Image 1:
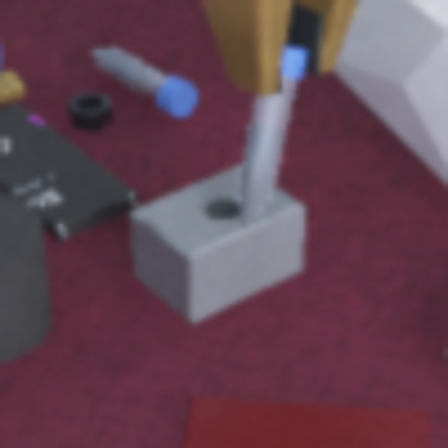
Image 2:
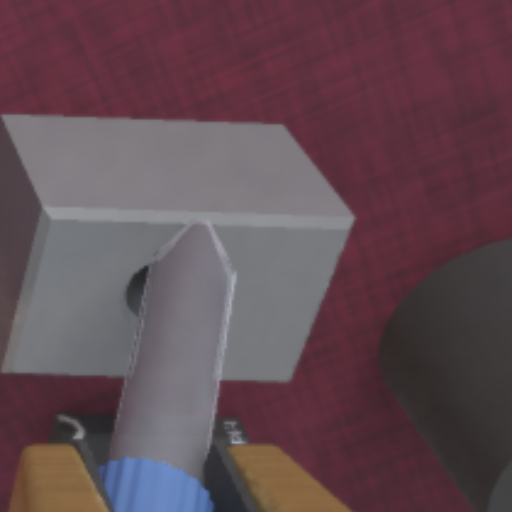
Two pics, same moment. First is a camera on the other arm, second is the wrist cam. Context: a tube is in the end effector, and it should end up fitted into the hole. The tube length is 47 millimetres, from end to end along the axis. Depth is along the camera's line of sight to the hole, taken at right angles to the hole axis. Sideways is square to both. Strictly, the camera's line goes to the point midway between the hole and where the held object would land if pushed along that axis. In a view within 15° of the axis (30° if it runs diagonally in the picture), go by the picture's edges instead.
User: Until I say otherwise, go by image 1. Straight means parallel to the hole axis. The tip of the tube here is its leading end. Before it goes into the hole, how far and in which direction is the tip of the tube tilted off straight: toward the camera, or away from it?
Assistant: 24° toward the camera
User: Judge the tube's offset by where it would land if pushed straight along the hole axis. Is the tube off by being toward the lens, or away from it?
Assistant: Toward the lens, 9.2 mm.
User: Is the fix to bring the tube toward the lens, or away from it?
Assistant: Away from the lens, 9.2 mm.
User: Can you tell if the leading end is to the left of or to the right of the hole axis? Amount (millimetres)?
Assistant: right, 6.3 mm
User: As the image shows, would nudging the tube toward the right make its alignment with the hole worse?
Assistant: Yes
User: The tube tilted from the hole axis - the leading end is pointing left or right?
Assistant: left
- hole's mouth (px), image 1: [222, 207]
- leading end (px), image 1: [247, 225]
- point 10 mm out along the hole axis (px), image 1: [222, 175]
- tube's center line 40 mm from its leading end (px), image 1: [279, 72]
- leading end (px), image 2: [200, 224]
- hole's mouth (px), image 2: [170, 295]
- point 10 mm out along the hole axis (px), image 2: [199, 350]
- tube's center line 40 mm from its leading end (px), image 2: [150, 498]
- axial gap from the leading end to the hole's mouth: 0.6 mm
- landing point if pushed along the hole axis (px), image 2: [198, 221]
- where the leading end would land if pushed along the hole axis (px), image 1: [247, 227]
